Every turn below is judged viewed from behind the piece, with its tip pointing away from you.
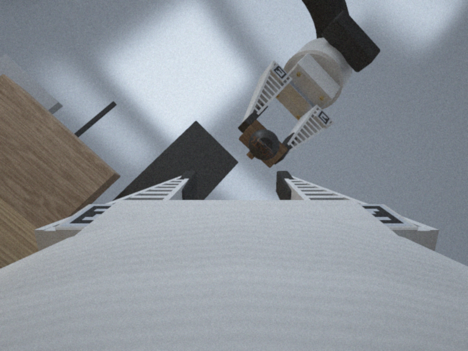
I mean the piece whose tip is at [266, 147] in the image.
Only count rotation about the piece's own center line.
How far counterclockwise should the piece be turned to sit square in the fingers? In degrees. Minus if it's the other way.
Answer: 1

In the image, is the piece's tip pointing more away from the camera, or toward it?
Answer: Toward
